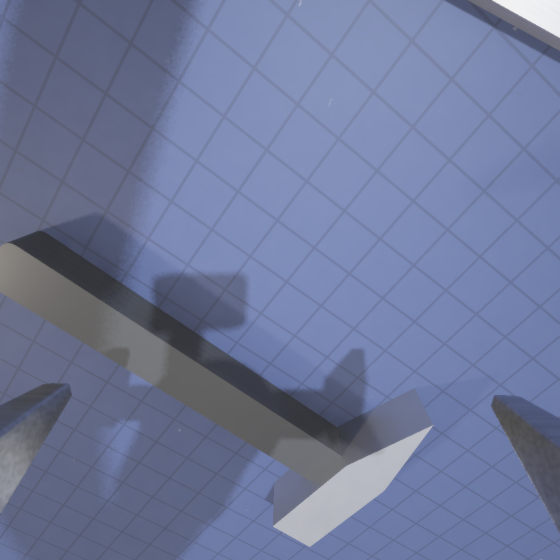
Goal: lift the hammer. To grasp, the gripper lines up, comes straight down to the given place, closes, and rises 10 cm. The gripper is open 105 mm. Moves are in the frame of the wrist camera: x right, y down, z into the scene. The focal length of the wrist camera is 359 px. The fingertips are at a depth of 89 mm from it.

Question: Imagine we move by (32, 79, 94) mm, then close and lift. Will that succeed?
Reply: No

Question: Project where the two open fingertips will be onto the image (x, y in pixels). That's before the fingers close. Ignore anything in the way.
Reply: (241, 487) and (446, 493)

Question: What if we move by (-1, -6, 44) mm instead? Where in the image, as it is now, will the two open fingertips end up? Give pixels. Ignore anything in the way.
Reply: (136, 338) and (419, 345)

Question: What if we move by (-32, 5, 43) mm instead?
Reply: (50, 367) and (335, 375)

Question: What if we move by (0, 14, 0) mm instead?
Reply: (70, 445) and (492, 456)
